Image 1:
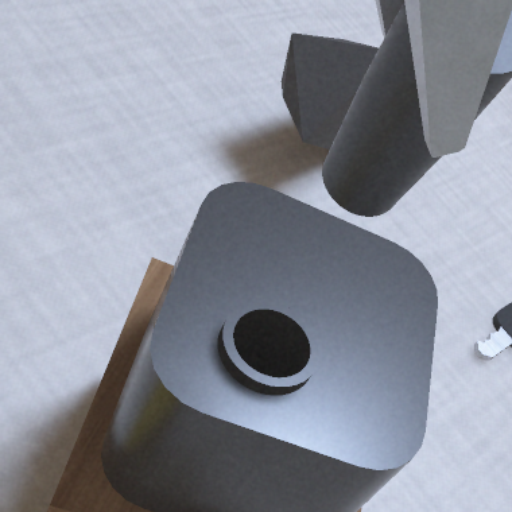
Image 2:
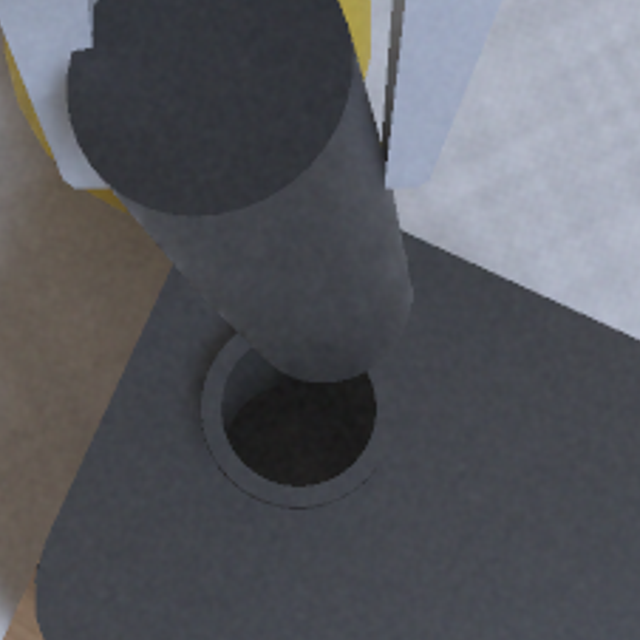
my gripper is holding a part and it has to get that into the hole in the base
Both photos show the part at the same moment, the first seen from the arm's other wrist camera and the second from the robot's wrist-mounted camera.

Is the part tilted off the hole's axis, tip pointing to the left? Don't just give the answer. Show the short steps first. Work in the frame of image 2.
Tip at (327, 300)
30 mm back along its center line: (233, 124)
If it were straight, that would be at (352, 193)
The difference has a component of 118.5 px to the left
At about 18.7 px/mm, that's 118.5 / 18.7 = 6.3 mm
Its top leans asin(6.3 / 30) = 12° that way, so its tip points to the right
Answer: No
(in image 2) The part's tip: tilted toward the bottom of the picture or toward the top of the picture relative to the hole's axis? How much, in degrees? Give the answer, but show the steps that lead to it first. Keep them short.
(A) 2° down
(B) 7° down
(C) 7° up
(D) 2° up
Tip at (327, 300)
30 mm back along its center line: (233, 124)
If it were straight, that would be at (352, 193)
The difference has a component of 73.9 px toward the top of the picture
At about 18.72 px/mm, that's 73.9 / 18.72 = 3.9 mm
Its top leans asin(3.9 / 30) = 7° that way, so its tip points toward the bottom of the picture
Answer: B
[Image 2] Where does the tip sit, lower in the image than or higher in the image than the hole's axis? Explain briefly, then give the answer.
Tip at (327, 300), hole at (298, 408)
Gap along the axis ≈ 43.2 mm
Pushed straight in, it lands at (306, 387)
Its miss has a component of 21.5 px toward the top of the picture
Scale that way ≈ 10.63 px/mm
Offset = 21.5 / 10.63 = 2.0 mm
Answer: Higher
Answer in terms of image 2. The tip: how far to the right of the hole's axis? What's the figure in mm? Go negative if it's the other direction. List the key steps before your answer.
Tip at (327, 300), hole at (298, 408)
Gap along the axis ≈ 43.2 mm
Pushed straight in, it lands at (306, 387)
Its miss has a component of 7.7 px to the right
Scale that way ≈ 10.62 px/mm
Offset = 7.7 / 10.62 = 0.7 mm
Answer: 0.7
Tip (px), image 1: (361, 180)
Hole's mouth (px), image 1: (272, 342)
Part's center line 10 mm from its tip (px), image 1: (386, 143)
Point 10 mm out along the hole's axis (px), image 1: (292, 311)
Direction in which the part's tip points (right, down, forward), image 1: [-0.40, 0.36, 0.84]
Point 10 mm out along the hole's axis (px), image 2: (302, 394)
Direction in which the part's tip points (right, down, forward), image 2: [0.21, 0.13, 0.97]
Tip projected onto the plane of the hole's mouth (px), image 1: (261, 339)
